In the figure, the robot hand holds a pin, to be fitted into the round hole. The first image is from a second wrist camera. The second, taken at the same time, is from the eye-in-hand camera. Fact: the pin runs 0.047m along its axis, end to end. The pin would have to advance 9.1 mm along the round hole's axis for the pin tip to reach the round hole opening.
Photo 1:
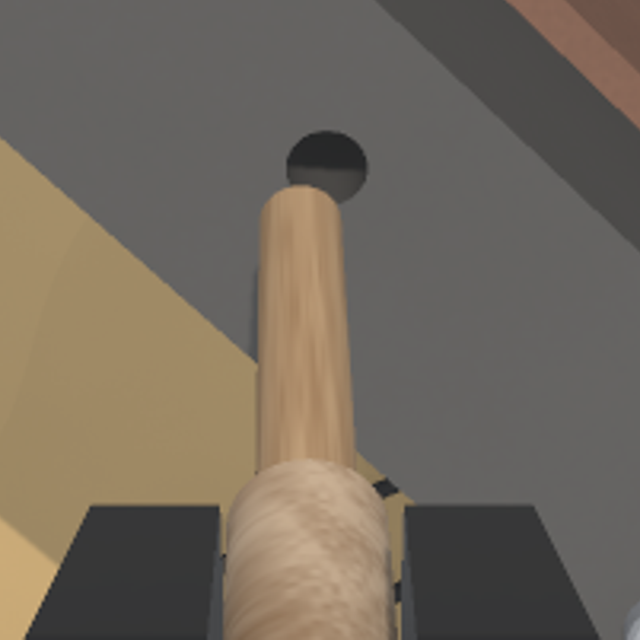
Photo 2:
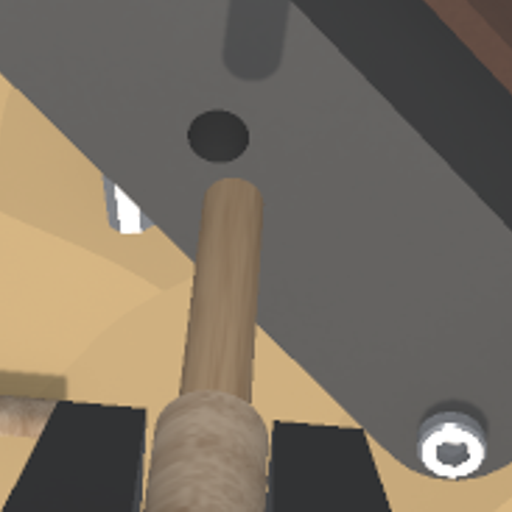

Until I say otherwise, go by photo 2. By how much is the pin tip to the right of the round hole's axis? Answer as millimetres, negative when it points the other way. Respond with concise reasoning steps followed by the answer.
Tip at (233, 204), round hole at (218, 136)
Gap along the axis ≈ 9.1 mm
Pushed straight in, it lands at (237, 145)
Its miss has a component of 19.4 px to the right
Scale that way ≈ 11.61 px/mm
Offset = 19.4 / 11.61 = 1.7 mm
Final answer: +1.7
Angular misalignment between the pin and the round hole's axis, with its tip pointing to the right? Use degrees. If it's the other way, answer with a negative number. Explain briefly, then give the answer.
Tip at (233, 204)
30 mm back along its center line: (210, 443)
If it were straight, that would be at (216, 456)
The difference has a component of 6.8 px to the left
At about 15.13 px/mm, that's 6.8 / 15.13 = 0.4 mm
Its rear end leans asin(0.4 / 30) = 1° that way, so its tip points to the right
Final answer: +1
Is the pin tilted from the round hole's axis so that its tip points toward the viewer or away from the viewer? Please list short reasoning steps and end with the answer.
Tip at (233, 204)
30 mm back along its center line: (210, 443)
If it were straight, that would be at (216, 456)
The difference has a component of 12.0 px toward the viewer
At about 11.96 px/mm, that's 12.0 / 11.96 = 1.0 mm
Its rear end leans asin(1.0 / 30) = 2° that way, so its tip points away from the viewer
Final answer: away
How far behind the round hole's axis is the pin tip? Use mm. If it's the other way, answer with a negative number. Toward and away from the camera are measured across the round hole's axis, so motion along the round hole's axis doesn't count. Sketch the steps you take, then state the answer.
Photo 2: tip at (233, 204), round hole at (218, 136)
Photo 1: tip at (300, 222), round hole at (326, 168)
Let g be the gap along the axis, d the offset away from photo 2's camera, and s the offset to the right in photo 2
s ≈ 1.7 mm
In photo 2 it looks 5.4 mm out along the axis: 0.52 g + 0.85 d - 0.01 s = 5.4
In photo 1 it looks 3.2 mm out along the axis: 0.43 g - 0.9 d - 0.02 s = 3.2
Solving: g = 9.1 mm, d = 0.8 mm
Final answer: +0.8
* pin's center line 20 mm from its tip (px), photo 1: (304, 412)
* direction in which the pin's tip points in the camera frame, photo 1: [-0.02, -0.33, 0.94]
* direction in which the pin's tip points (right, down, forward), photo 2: [0.11, -0.34, 0.93]
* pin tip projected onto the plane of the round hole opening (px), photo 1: (301, 158)
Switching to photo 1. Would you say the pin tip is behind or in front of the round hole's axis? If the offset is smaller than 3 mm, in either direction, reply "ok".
ok
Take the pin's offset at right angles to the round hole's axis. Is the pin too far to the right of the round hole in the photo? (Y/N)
N
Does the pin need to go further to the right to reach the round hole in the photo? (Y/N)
Y
